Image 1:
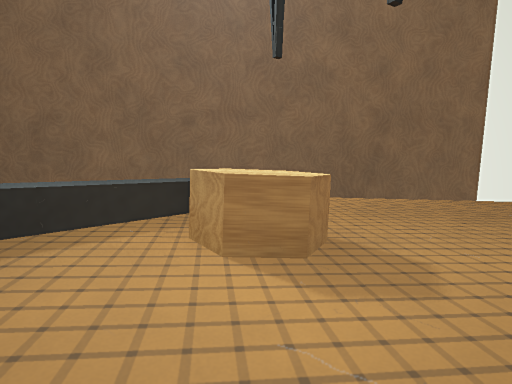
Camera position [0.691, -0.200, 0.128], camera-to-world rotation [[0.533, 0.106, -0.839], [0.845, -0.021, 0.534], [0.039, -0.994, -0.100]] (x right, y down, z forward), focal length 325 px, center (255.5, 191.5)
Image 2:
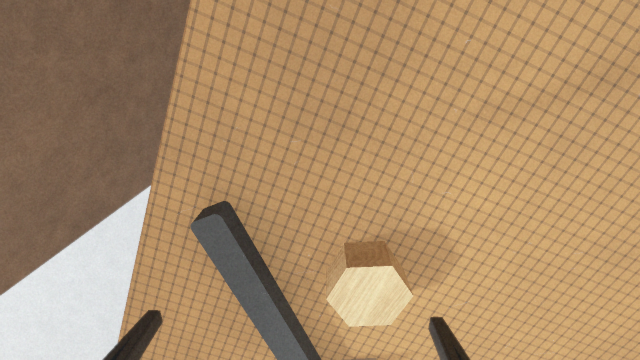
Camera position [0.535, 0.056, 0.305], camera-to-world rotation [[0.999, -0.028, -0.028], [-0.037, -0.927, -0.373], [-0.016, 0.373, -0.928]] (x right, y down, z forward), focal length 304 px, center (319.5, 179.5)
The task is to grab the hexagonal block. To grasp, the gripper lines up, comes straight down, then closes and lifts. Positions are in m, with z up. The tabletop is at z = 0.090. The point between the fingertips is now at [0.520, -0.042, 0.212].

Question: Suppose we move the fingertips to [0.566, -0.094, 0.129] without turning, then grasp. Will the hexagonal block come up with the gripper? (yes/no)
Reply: no
